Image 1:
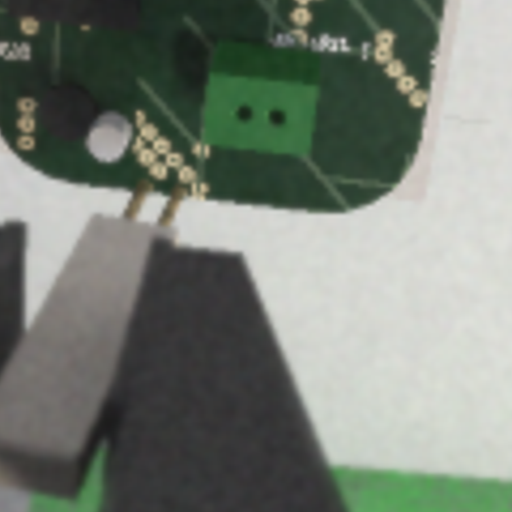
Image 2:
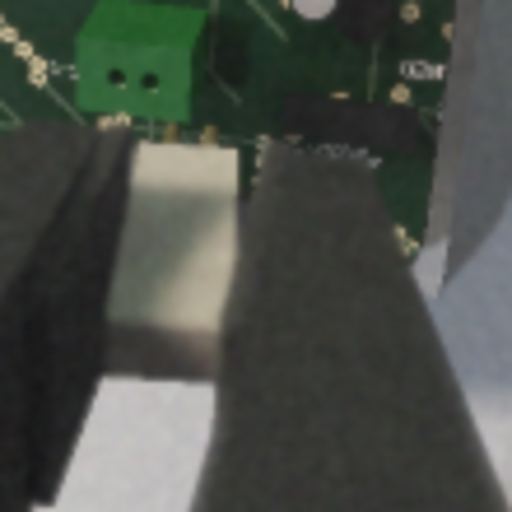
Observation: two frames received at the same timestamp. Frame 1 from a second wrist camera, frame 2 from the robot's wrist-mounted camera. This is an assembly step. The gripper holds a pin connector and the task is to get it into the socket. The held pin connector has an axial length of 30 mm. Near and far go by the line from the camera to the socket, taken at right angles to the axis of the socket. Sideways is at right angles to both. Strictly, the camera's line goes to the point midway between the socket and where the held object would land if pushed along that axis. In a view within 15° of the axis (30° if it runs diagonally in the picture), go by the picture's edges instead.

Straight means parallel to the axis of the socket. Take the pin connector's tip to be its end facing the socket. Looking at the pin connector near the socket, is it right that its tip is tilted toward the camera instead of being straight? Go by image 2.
No
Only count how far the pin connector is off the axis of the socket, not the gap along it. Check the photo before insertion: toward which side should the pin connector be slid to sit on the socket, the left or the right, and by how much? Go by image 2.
The left, 5.3 mm
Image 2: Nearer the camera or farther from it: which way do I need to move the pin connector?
Farther from it.
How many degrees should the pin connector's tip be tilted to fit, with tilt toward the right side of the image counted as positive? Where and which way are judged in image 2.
5°
